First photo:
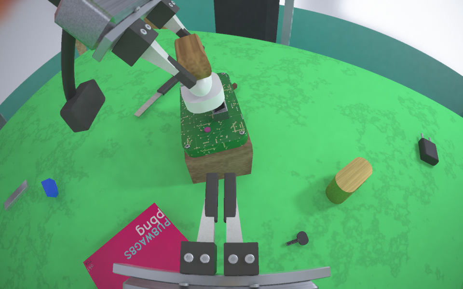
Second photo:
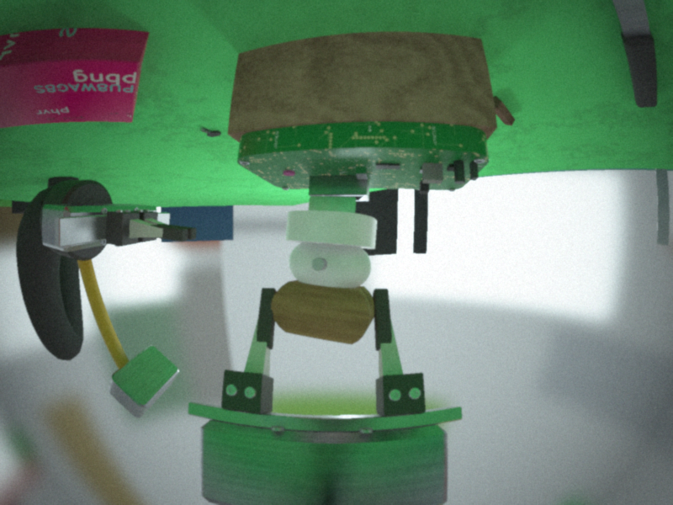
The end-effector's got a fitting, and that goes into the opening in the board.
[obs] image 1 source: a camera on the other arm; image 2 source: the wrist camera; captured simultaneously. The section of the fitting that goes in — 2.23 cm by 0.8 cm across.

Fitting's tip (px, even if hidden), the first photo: (206, 103)
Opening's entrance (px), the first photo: (217, 102)
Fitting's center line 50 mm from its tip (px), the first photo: (192, 59)
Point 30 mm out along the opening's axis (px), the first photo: (211, 77)
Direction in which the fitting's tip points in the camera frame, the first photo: [0.14, 0.56, 0.82]
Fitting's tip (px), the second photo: (334, 198)
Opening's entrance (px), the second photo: (339, 198)
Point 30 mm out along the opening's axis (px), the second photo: (337, 256)
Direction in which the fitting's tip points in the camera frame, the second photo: [0.09, -1.00, 0.00]
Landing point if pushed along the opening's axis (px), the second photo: (334, 193)
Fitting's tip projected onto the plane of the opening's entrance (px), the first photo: (206, 105)
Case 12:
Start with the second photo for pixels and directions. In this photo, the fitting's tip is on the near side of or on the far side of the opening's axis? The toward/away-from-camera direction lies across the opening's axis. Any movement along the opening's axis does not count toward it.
Near side
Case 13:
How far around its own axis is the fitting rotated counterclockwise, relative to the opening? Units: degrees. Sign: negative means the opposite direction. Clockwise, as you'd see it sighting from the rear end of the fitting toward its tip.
4
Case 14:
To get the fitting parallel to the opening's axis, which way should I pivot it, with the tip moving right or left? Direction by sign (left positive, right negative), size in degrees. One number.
3
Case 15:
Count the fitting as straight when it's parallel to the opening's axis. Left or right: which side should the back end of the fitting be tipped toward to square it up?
Right
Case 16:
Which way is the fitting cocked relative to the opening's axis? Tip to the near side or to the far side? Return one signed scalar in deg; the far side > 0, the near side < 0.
0
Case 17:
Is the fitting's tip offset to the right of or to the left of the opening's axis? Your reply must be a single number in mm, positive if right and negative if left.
-2.4
